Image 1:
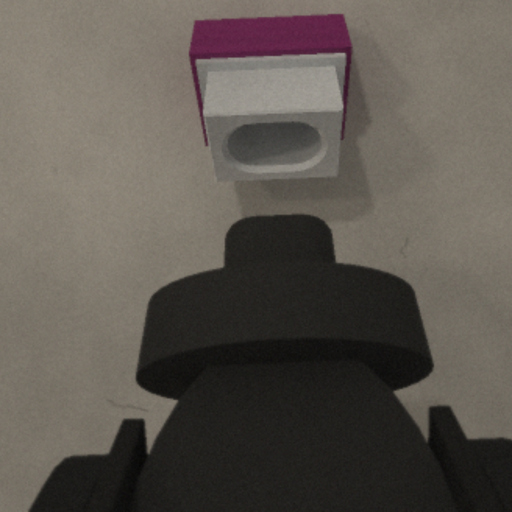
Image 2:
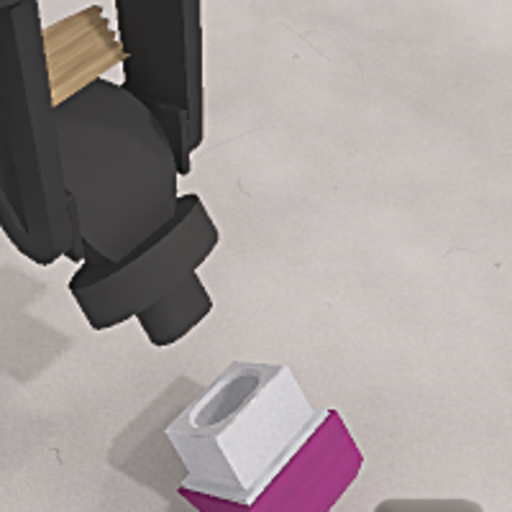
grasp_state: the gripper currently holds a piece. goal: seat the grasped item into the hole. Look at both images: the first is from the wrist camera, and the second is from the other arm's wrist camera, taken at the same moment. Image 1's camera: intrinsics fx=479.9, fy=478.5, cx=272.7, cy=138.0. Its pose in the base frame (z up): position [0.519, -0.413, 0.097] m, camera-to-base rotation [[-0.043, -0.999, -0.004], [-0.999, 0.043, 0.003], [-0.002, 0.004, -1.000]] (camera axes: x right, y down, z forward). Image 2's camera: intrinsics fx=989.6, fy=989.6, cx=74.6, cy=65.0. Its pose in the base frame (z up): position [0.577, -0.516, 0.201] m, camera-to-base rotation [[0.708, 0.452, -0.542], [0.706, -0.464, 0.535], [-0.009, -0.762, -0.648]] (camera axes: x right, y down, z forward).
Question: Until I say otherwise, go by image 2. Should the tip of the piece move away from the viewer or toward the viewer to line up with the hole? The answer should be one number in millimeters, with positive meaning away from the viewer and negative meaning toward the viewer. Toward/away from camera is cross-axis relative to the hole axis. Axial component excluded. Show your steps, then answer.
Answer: Image 2: leading end at (182, 323), hole at (225, 397)
Image 1: leading end at (278, 233), hole at (274, 148)
Let g be the gap along the axis, d the offset away from image 2's camera, and s the offset to the right in image 2
s ≈ 0.0 mm
In image 2 it looks 16.9 mm out along the axis: 0.9 g + 0.44 d = 16.9
In image 1 it looks 0.0 mm across the axis (right is positive): -0.51 d - 0.86 s = 0.0
Solving: g = 18.8 mm, d = 0.0 mm
=> 0.0
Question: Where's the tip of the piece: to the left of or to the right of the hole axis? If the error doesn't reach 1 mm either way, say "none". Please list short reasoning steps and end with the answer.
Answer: Leading end at (182, 323), hole at (225, 397)
Gap along the axis ≈ 18.7 mm
Pushed straight in, it lands at (225, 397)
Its miss has a component of 0.0 px to the right
Scale that way ≈ 4.68 px/mm
Offset = 0.0 / 4.68 = 0.0 mm
=> none
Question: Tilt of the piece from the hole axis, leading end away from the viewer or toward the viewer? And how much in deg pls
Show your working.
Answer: If it were straight, the piece would be seen about 69° from end-on
It's seen about 69° from end-on
Its tail end leans 69 - 69 = 0°
=> 0°
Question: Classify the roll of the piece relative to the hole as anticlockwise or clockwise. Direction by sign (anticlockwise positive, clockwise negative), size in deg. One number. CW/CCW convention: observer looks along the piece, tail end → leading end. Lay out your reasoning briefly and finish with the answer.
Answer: Across its leading end, its midline runs from (159, 346) to (206, 302)
Matched to the hole, that would run from (159, 346) to (206, 302)
So it's rolled about 0°
=> 0
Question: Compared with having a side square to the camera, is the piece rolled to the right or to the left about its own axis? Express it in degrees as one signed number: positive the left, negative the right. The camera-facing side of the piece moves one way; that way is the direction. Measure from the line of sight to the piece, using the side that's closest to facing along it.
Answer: -31
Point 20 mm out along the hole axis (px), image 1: (278, 240)
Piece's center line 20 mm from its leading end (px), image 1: (284, 368)
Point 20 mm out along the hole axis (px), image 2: (180, 318)
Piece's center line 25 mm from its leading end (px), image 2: (125, 223)
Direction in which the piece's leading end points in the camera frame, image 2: [0.49, 0.86, 0.10]
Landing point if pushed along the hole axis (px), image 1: (274, 148)
